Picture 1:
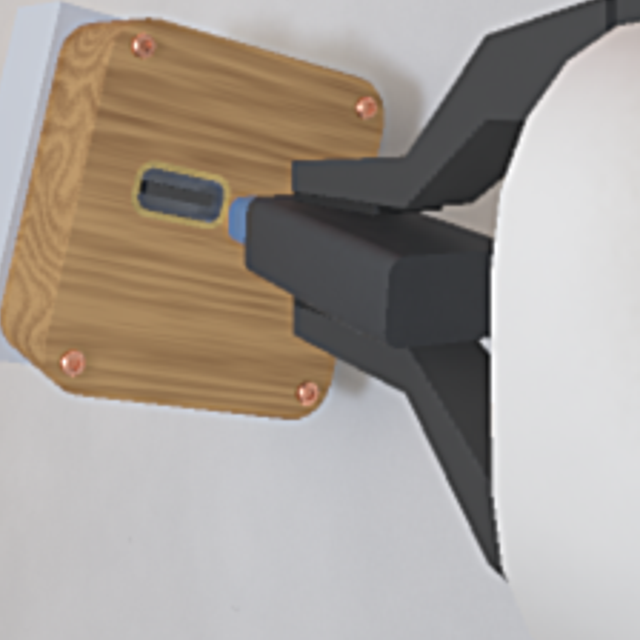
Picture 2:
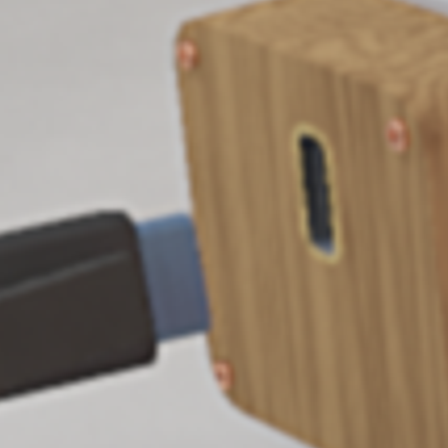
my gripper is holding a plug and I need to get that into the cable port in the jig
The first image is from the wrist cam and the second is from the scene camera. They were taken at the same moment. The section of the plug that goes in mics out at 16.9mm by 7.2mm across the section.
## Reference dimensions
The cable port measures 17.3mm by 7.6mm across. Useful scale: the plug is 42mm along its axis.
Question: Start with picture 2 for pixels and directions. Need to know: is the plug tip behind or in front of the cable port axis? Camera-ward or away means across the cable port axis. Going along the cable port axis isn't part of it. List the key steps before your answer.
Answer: Picture 2: leading end at (193, 272), cable port at (317, 193)
Picture 1: leading end at (274, 216), cable port at (181, 195)
Let g be the gap along the axis, d the offset away from picture 2's camera, and s the offset downward in picture 2
s ≈ 5.5 mm
In picture 2 it looks 19.1 mm out along the axis: 0.88 g + 0.48 d = 19.1
In picture 1 it looks -0.6 mm across the axis (down is positive): 0.91 d - 0.41 s = -0.6
Solving: g = 20.7 mm, d = 1.8 mm
Answer: Behind
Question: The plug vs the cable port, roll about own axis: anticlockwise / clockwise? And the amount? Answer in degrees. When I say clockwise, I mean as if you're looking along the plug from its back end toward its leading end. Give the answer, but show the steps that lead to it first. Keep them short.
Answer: Across its leading end, its midline runs from (182, 211) to (204, 332)
Matched to the cable port, that would run from (188, 213) to (199, 330)
So it's rolled about 13° anticlockwise
Answer: Anticlockwise, 13 deg
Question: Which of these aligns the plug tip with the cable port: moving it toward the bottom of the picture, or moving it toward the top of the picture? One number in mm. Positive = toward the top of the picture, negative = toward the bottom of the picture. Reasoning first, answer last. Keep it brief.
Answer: Leading end at (193, 272), cable port at (317, 193)
Gap along the axis ≈ 20.7 mm
Pushed straight in, it lands at (322, 233)
Its miss has a component of 40.0 px toward the bottom of the picture
Scale that way ≈ 7.23 px/mm
Offset = 40.0 / 7.23 = 5.5 mm
Answer: 5.5
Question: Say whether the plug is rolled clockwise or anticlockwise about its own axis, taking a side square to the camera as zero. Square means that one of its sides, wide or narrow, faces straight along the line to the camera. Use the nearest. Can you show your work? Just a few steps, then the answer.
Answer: Across its leading end, its midline runs from (182, 211) to (204, 332)
Square to the camera, that would run from (179, 211) to (207, 332)
So it's rolled about 7° clockwise
Answer: Clockwise
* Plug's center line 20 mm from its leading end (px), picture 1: (347, 249)
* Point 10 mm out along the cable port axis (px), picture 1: (209, 203)
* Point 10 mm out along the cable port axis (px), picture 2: (255, 211)
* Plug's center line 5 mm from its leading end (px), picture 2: (160, 279)
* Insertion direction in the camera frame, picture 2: [0.83, -0.25, 0.50]
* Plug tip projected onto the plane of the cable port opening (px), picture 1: (209, 199)
